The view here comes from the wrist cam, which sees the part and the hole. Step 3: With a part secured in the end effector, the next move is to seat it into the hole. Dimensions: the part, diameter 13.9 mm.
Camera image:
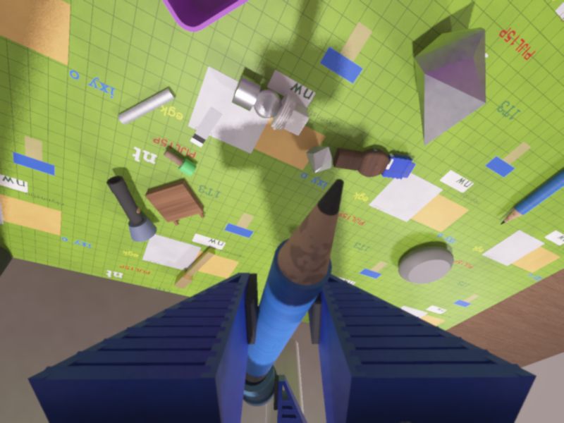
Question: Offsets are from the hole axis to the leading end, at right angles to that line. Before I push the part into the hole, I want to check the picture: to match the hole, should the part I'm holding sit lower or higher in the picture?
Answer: higher

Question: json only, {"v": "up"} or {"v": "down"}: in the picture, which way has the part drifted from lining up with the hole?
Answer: {"v": "down"}

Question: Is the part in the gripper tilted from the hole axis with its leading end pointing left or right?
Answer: left

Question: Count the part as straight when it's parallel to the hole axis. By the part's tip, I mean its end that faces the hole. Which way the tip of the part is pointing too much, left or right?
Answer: It points too much to the left.
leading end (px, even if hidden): (254,366)
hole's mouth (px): (253,368)
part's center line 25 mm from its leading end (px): (260,352)
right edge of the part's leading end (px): (266,367)
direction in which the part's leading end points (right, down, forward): [-0.19, 0.64, 0.74]
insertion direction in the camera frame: [0.00, 0.65, 0.76]
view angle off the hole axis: 13 deg
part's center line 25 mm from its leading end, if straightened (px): (249,352)
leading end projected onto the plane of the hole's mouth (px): (255,370)
